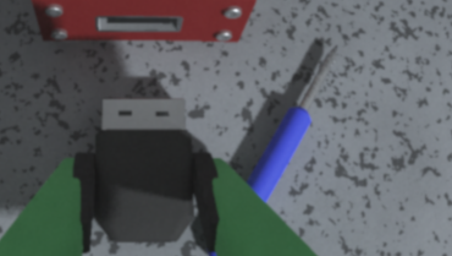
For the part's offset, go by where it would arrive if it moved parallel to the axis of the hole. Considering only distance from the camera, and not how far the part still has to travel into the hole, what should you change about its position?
Move it closer to the camera
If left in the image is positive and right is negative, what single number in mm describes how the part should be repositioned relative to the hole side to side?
+0.9 mm
